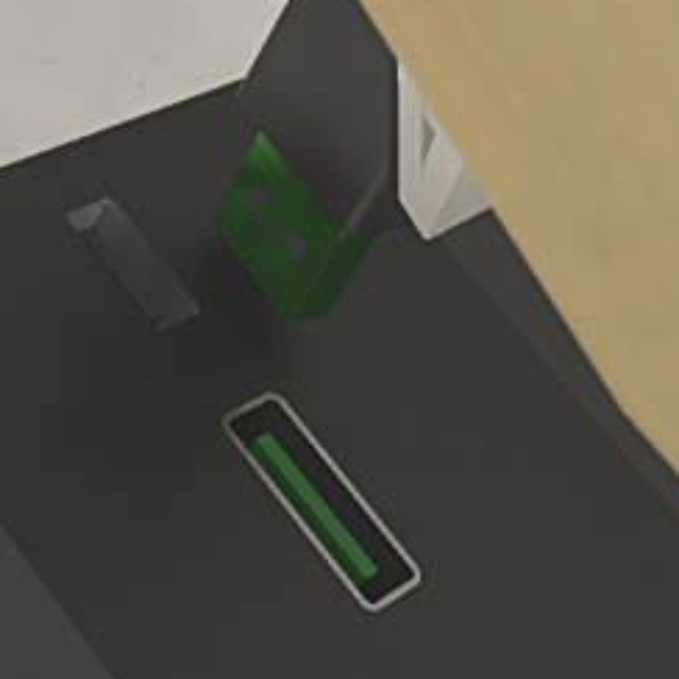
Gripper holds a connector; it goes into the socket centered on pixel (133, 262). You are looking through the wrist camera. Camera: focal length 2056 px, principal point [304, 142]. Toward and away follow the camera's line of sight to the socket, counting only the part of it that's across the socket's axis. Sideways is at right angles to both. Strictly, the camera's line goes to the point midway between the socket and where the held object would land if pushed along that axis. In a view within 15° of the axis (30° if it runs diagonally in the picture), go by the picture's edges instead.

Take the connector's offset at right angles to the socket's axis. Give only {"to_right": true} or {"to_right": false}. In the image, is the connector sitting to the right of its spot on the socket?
{"to_right": true}
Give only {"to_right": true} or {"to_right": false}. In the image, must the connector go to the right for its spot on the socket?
{"to_right": false}
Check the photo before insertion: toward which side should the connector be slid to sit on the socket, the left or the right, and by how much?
The left, 9.4 mm
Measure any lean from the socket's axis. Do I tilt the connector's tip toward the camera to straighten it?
No.
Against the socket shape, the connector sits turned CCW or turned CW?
CW
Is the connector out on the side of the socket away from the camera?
Yes
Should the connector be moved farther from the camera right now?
No
